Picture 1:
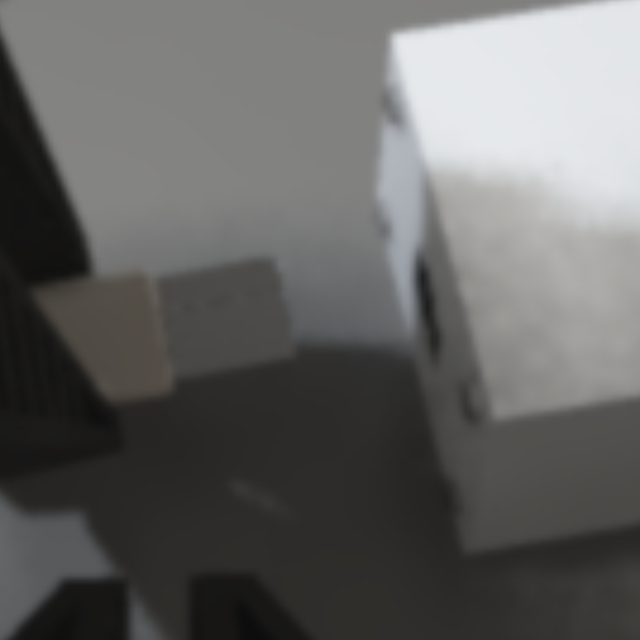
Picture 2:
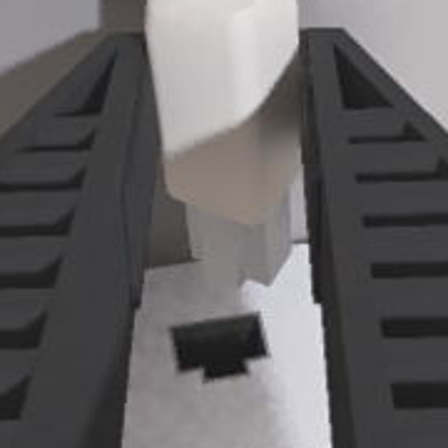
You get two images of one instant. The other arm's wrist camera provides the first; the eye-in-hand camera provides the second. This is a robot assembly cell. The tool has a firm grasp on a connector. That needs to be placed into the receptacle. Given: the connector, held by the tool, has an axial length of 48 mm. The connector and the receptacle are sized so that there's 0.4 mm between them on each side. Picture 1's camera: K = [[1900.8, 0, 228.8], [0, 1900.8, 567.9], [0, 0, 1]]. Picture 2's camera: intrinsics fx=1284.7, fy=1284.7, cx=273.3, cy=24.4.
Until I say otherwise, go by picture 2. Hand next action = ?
Twist the connector 39° counterclockwise, as seen from its tail end. Move the connector 3.8 mm left and 1.1 mm to the near side. Then push it straight in.

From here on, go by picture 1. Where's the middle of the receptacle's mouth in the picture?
(427, 308)

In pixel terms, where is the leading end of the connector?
(282, 305)

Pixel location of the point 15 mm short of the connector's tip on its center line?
(160, 328)

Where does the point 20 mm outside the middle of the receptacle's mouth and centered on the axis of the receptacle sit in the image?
(262, 335)

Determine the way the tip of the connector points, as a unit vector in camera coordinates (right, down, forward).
[0.98, -0.19, 0.07]

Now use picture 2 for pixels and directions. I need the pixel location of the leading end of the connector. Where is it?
(242, 255)

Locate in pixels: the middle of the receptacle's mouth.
(219, 342)

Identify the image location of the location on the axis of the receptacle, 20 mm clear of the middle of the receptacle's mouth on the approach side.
(212, 248)

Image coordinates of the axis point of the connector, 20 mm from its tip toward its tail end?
(233, 150)

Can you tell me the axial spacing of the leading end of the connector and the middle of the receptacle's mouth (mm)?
16.8

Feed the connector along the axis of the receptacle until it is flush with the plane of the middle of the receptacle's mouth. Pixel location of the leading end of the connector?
(246, 333)

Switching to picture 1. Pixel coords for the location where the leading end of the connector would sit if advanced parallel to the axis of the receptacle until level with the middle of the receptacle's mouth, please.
(419, 283)

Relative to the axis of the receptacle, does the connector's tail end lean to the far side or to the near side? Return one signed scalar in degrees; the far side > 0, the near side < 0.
-1
